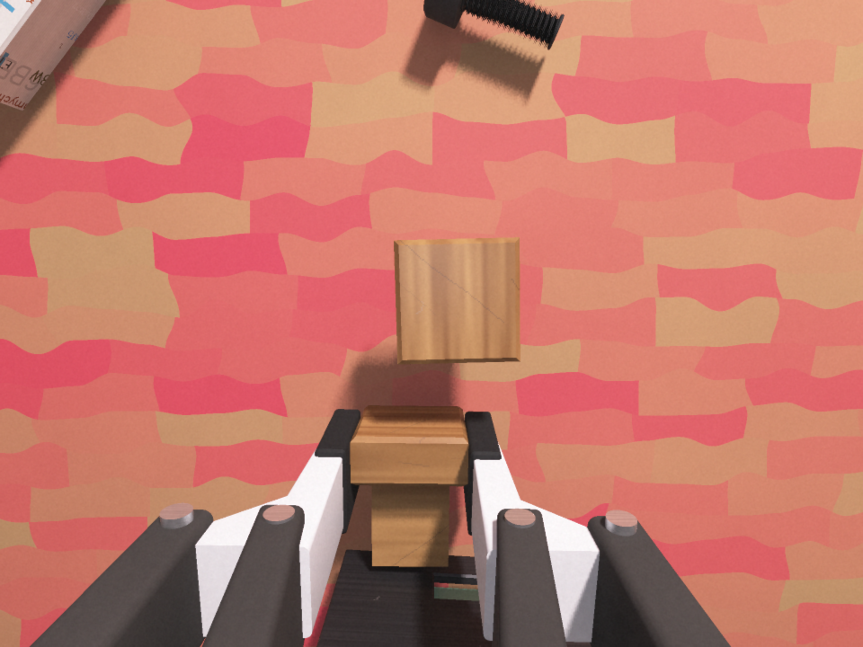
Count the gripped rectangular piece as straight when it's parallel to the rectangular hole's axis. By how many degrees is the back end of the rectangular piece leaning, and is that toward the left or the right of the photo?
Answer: 3°, toward the left.
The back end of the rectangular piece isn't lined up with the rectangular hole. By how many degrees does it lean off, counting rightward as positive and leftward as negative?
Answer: -3°
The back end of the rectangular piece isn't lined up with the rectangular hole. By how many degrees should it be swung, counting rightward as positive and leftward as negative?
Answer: +3°
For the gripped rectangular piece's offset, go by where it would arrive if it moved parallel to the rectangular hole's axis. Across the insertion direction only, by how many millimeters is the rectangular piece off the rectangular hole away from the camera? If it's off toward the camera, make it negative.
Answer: +5.8 mm
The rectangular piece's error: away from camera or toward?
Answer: Away from the camera.
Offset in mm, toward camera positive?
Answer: -5.8 mm
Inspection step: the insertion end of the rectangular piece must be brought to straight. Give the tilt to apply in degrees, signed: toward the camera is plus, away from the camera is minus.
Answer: 2°
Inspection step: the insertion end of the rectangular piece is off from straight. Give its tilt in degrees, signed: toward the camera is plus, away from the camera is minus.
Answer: -2°
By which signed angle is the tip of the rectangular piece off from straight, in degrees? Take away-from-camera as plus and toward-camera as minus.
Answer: +2°
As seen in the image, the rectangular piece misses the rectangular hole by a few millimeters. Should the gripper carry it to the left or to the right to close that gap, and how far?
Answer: To the right, 15.0 mm
